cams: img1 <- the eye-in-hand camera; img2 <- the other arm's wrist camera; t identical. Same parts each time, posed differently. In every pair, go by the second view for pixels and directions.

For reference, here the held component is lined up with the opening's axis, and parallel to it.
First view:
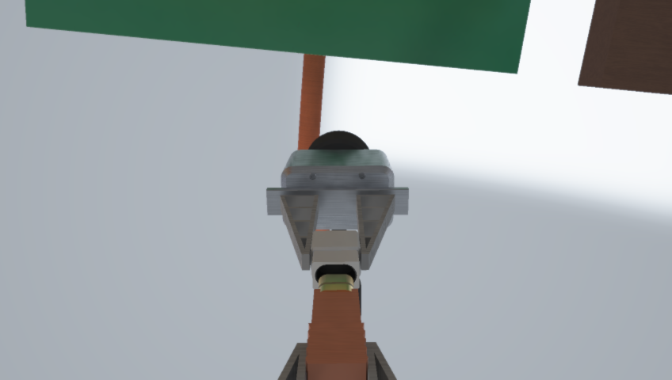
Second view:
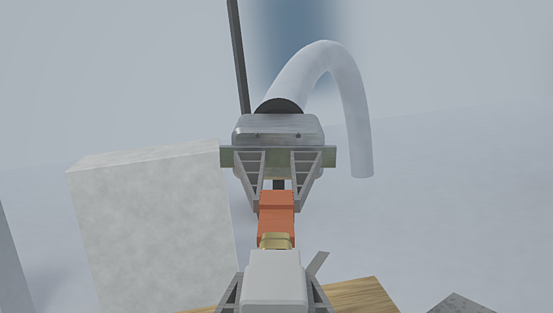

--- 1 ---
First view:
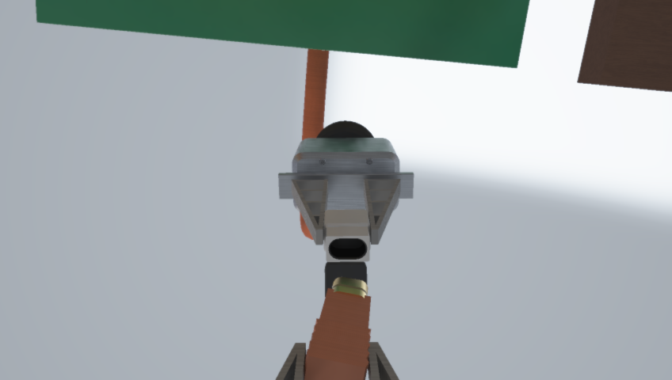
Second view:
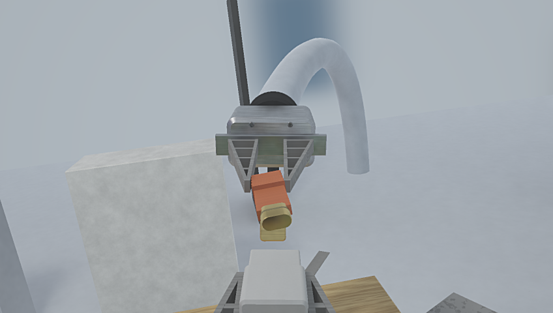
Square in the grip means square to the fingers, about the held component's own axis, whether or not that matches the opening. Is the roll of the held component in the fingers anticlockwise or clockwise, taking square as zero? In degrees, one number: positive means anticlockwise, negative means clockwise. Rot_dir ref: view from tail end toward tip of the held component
-9

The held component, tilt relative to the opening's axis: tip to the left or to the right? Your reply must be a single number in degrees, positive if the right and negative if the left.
6

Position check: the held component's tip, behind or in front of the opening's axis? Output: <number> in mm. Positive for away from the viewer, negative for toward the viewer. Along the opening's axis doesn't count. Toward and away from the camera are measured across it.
-7.2

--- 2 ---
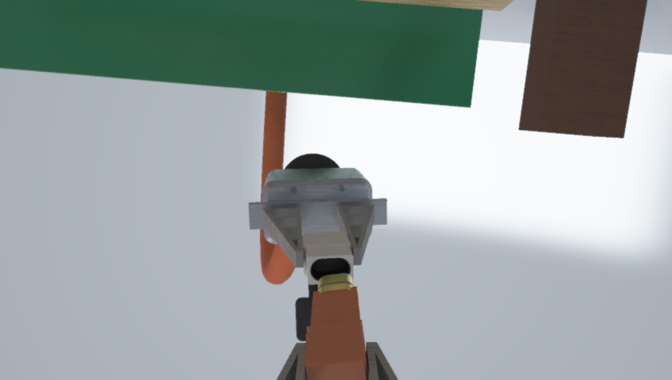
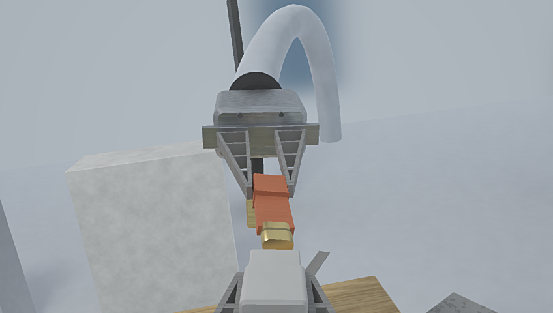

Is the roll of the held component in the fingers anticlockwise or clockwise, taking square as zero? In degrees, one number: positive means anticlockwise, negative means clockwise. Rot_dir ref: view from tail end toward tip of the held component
7

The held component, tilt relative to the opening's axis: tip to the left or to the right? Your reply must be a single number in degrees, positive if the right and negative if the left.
6

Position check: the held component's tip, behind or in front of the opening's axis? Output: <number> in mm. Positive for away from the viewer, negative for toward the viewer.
-1.4
